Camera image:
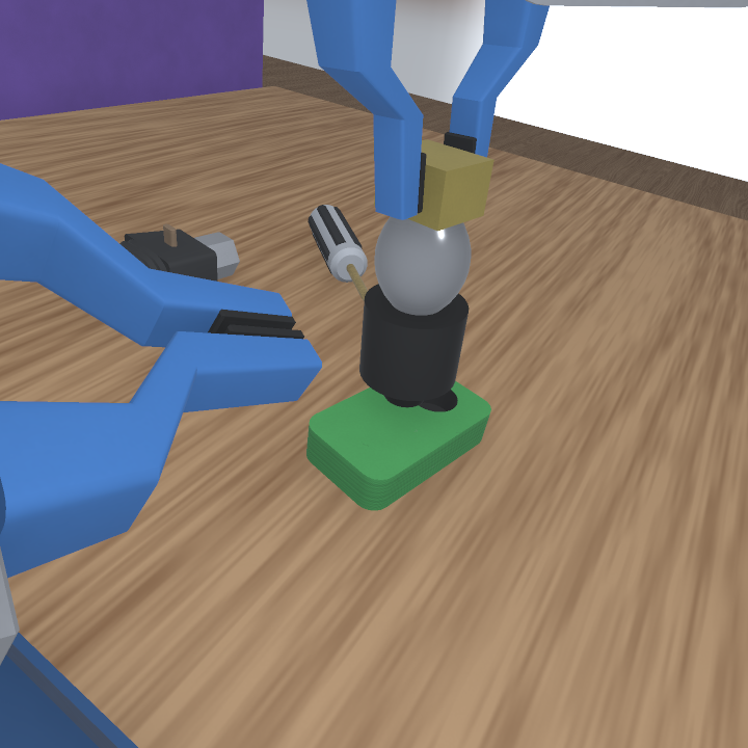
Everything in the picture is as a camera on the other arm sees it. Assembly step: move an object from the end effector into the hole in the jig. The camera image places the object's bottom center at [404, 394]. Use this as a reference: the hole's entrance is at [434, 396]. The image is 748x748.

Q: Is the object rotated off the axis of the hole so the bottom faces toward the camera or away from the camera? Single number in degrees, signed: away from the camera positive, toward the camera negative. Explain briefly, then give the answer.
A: If it were straight, the object would be seen about 53° from end-on
It's seen about 53° from end-on
Its rear end leans 53 - 53 = 0°
Final answer: 0
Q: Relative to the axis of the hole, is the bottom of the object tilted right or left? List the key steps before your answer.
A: Bottom at [404, 394]
50 mm back along its center line: [419, 281]
If it were straight, that would be at [428, 282]
The difference has a component of 9.0 px left
At about 2.86 px/mm, that's 9.0 / 2.86 = 3.1 mm
Its rear end leans asin(3.1 / 50) = 4° that way, so its bottom points right
Final answer: Right
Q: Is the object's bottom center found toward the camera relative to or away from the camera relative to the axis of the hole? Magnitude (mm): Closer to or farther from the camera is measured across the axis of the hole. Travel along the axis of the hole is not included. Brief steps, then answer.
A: Bottom at [404, 394], hole at [434, 396]
Gap along the axis ≈ 2.1 mm
Pushed straight in, it lands at [403, 398]
Its miss has a component of 9.1 px toward the camera
Scale that way ≈ 1.48 px/mm
Offset = 9.1 / 1.48 = 6.1 mm
Final answer: Toward, 6.1 mm
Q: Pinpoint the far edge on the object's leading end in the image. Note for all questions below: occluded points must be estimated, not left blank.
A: [407, 383]
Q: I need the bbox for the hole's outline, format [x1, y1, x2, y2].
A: [410, 381, 457, 412]
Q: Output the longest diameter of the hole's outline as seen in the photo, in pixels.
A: 48 px
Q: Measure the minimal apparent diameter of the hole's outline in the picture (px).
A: 28 px
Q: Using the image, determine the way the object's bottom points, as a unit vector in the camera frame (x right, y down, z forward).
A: [-0.07, 0.81, 0.58]
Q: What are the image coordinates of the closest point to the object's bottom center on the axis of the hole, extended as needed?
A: [435, 392]
